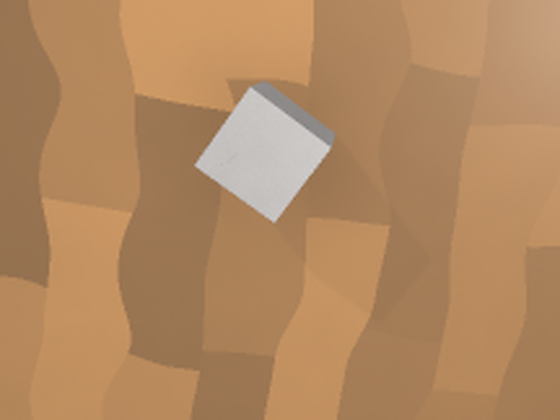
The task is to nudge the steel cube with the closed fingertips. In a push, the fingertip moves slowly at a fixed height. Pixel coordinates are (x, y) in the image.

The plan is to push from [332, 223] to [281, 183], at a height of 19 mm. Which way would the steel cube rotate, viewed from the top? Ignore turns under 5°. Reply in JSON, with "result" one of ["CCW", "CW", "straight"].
{"result": "CW"}

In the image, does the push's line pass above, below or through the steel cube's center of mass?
Below it

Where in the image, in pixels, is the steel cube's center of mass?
[269, 148]
